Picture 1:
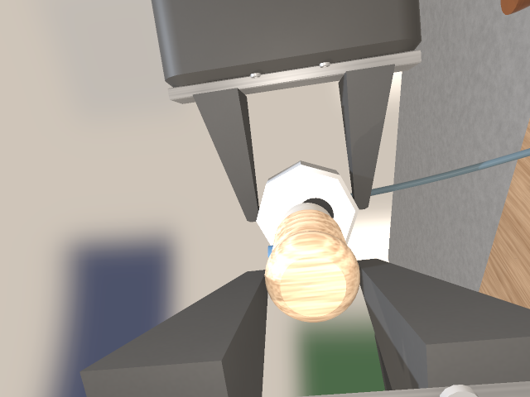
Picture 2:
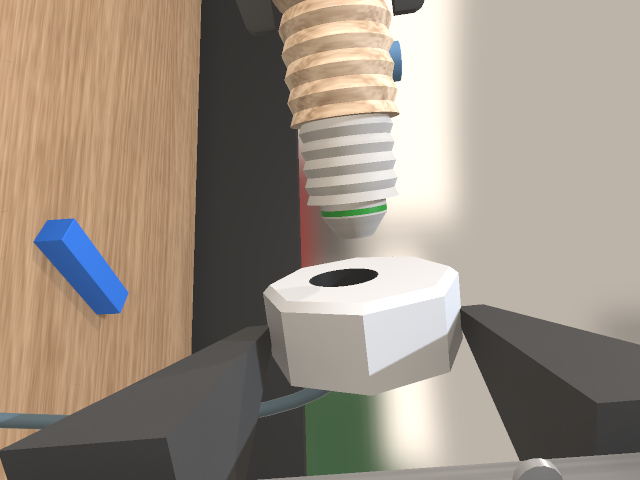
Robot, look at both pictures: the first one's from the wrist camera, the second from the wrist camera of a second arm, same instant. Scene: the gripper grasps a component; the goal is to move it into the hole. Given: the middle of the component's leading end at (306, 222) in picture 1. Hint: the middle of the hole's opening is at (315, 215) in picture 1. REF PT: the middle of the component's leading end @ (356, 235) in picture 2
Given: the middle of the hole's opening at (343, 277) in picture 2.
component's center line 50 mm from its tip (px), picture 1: (310, 261)
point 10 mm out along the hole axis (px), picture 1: (316, 221)
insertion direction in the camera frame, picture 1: [0.07, -0.22, 0.97]
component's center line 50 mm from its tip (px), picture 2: (336, 37)
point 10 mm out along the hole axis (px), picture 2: (339, 241)
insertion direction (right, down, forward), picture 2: [0.12, 0.98, 0.17]
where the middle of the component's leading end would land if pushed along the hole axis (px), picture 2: (360, 275)
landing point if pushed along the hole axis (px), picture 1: (305, 216)
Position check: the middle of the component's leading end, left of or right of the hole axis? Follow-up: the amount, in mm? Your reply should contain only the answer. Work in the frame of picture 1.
left, 4.7 mm
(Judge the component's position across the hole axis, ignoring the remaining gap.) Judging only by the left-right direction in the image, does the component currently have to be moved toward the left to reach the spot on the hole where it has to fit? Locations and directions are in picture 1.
No
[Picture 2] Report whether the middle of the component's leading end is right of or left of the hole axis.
right
